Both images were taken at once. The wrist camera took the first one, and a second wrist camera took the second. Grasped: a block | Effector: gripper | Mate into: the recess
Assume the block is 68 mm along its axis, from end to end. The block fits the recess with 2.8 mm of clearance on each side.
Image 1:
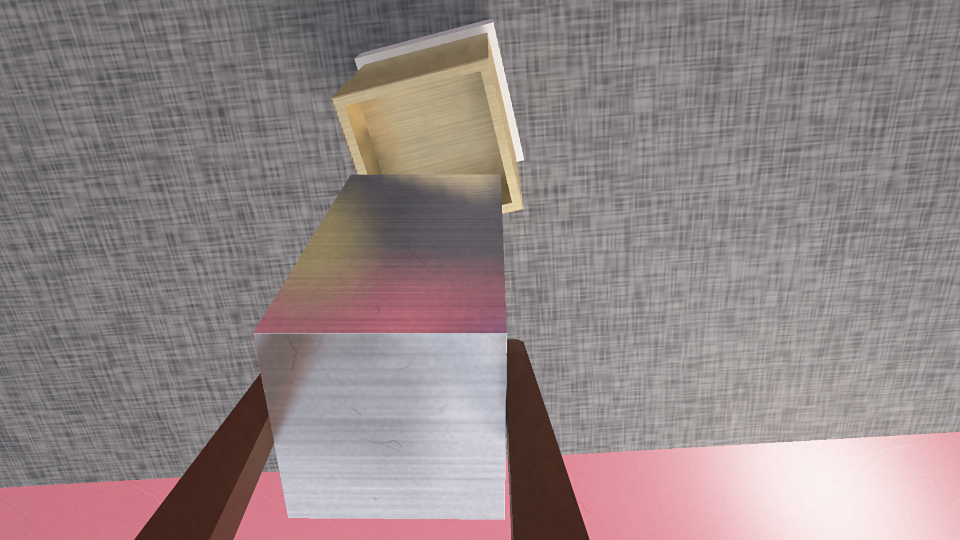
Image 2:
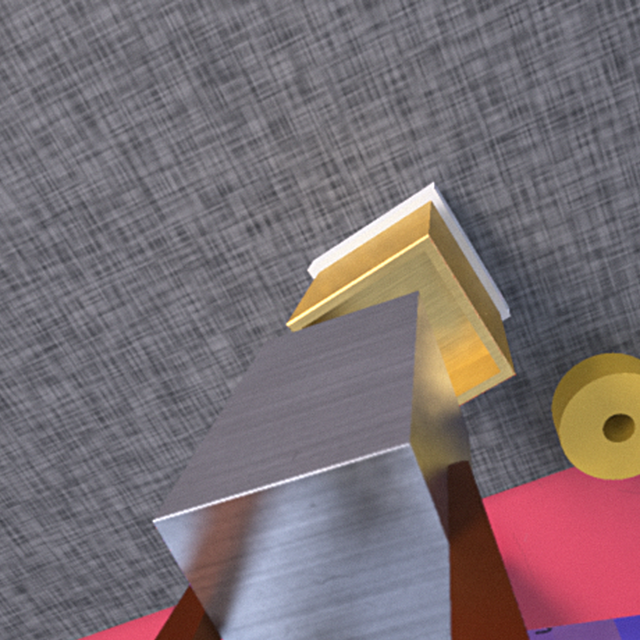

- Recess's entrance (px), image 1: (431, 155)
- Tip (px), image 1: (428, 243)
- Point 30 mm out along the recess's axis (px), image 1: (422, 190)
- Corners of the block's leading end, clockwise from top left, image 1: (350, 174), (500, 174), (499, 305), (363, 305)
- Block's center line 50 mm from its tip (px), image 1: (403, 363)
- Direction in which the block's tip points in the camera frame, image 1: [0.02, -0.44, 0.90]
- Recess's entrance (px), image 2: (402, 350)
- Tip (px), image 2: (370, 388)
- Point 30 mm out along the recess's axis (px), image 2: (396, 393)
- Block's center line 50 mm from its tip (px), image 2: (344, 515)
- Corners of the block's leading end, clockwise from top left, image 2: (265, 341), (418, 290), (468, 432), (326, 474)
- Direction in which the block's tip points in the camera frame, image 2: [0.00, -0.43, 0.90]
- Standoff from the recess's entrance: 43.4 mm
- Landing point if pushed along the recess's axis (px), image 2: (384, 324)
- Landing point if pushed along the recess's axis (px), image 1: (439, 183)

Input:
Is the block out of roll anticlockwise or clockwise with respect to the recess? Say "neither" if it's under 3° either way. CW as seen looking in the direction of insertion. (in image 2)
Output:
Clockwise

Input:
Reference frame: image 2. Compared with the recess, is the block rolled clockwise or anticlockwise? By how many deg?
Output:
Clockwise, 13.5°

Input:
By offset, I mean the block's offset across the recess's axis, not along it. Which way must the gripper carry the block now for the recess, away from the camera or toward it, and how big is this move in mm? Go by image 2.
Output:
Away from the camera, 6.2 mm.

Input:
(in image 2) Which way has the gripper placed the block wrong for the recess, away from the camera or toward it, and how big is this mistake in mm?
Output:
Toward the camera, 6.2 mm.

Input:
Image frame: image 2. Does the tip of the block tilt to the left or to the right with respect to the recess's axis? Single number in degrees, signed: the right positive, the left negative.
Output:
-0.6

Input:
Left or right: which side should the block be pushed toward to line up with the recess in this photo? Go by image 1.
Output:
left

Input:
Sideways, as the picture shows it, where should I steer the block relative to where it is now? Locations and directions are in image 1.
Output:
Further left
